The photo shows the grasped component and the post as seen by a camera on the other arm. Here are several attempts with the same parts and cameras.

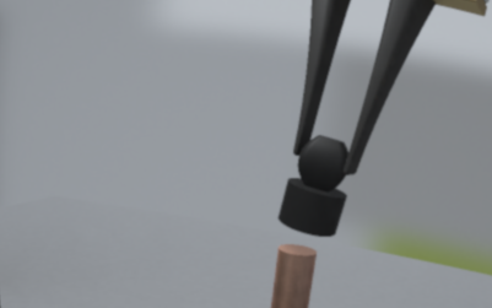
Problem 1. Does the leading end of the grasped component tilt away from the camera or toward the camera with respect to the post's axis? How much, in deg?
Away, 4°
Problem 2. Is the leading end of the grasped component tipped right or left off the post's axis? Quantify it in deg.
Left, 8°
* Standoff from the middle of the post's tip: 12.7 mm

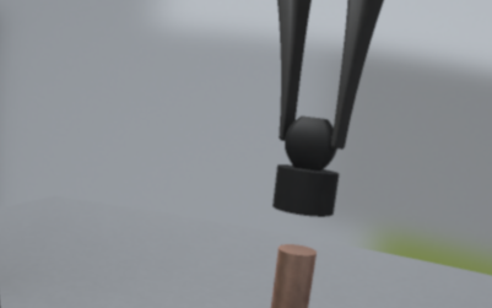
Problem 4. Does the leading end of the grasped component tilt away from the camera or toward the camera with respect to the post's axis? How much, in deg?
0°
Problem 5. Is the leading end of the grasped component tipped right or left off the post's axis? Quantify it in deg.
0°
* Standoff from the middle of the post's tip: 21.8 mm

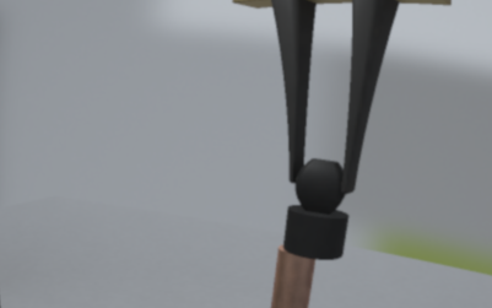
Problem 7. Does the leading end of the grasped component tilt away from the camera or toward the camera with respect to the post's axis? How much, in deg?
0°
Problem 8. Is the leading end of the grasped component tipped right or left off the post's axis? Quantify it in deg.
0°
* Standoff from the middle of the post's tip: 0.8 mm

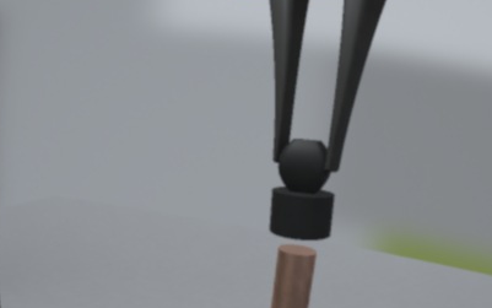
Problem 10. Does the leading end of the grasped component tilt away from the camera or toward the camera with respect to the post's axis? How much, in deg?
Away, 1°
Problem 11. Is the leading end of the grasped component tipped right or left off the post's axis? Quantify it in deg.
Right, 3°
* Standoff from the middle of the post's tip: 10.1 mm

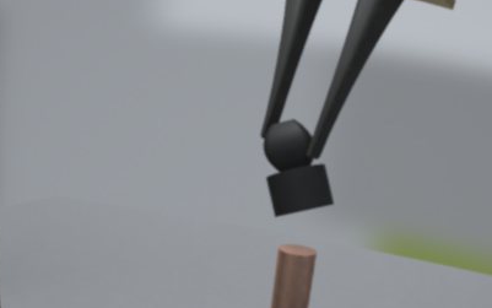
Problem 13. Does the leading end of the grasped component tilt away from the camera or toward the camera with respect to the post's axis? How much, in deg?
Toward, 10°
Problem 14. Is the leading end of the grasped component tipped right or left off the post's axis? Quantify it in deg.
Right, 20°
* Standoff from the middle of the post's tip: 20.8 mm

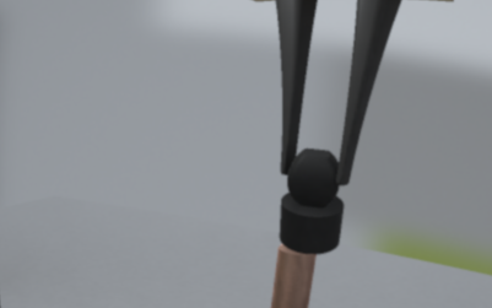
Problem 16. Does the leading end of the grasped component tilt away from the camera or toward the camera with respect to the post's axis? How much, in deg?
Away, 17°
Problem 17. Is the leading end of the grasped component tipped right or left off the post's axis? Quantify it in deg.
Right, 3°
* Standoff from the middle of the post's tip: 6.7 mm

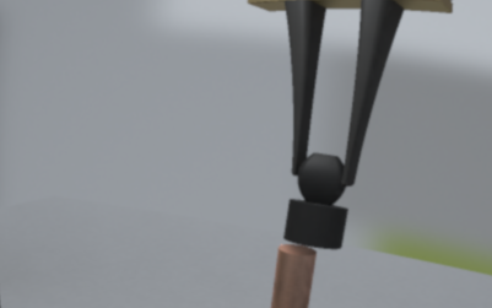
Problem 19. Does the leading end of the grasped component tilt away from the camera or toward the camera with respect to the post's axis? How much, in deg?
Toward, 6°
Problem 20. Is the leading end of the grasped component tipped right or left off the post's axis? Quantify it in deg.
Left, 1°
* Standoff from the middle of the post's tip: 3.4 mm

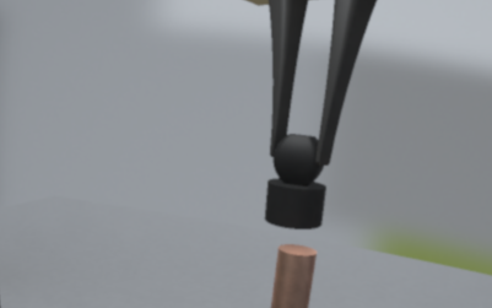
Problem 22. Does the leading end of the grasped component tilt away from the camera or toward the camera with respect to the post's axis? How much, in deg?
Away, 3°
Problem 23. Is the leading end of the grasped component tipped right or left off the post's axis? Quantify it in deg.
Right, 1°
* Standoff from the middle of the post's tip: 11.9 mm
